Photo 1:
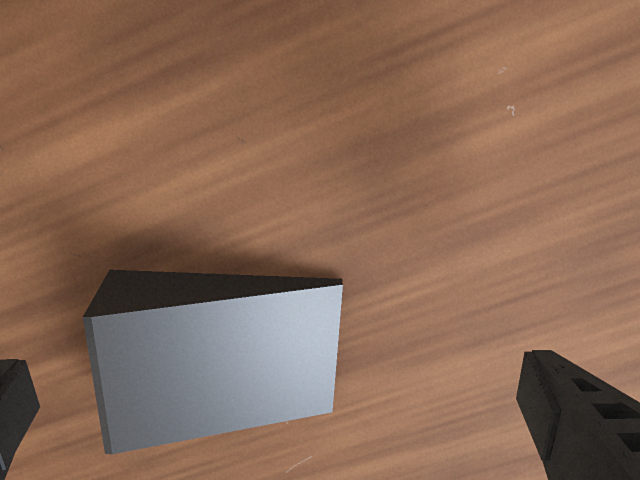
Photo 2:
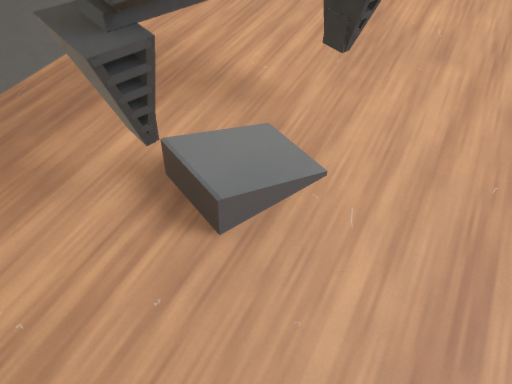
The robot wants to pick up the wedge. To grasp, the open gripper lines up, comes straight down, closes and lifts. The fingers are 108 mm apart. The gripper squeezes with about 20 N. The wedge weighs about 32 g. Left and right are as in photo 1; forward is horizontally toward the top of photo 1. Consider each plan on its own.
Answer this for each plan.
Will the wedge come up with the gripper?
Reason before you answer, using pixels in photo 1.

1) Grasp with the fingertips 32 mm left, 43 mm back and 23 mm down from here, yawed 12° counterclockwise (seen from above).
Open fingertips: (4, 470) and (360, 409)
Their height above the table: 12 mm
Way in: clear.
The fingers overlap it by 7 mm from their tips.
They meet a corner or a slope.
That's too steep for friction to hold.
Answer: No.

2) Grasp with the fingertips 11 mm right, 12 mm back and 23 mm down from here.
Open fingertips: (121, 360) and (529, 352)
Their height above the table: 12 mm
Way in: a finger hits the wedge at (98, 363).
Answer: No.
